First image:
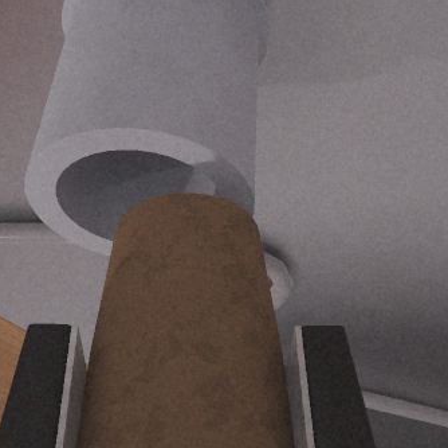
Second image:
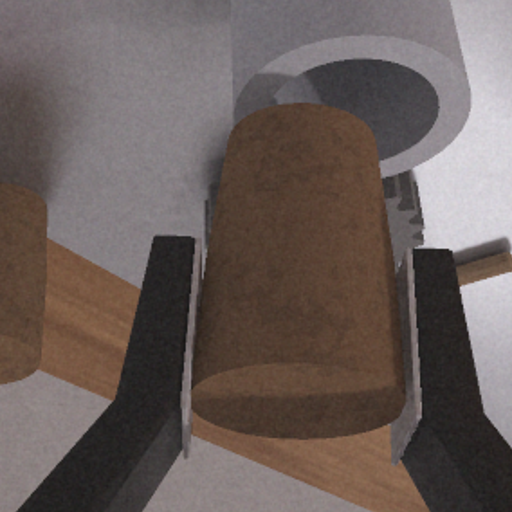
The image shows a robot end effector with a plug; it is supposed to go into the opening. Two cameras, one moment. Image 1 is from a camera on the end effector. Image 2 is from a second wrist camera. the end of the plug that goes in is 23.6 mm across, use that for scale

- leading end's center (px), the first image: [187, 237]
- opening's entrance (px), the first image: [139, 202]
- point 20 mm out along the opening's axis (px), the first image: [118, 335]
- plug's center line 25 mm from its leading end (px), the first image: [185, 422]
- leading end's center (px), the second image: [302, 146]
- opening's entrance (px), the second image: [352, 115]
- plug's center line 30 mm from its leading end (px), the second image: [298, 361]
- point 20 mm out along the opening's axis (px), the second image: [368, 240]
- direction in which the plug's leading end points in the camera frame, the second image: [0.01, -0.78, 0.63]
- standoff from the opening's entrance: 5.2 mm
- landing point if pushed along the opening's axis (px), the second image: [299, 116]
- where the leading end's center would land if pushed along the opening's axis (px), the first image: [190, 206]
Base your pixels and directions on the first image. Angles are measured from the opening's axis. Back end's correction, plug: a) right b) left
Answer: b
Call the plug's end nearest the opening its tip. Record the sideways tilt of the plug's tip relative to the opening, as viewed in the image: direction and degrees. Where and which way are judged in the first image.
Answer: Left, 4°
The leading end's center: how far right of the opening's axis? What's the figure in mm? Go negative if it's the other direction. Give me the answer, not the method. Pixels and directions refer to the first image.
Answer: 7.5
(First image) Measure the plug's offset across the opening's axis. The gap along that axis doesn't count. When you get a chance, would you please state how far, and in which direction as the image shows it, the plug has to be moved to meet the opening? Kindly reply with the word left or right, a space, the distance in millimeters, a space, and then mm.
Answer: left 7.5 mm
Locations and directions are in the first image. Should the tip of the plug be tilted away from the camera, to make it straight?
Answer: No
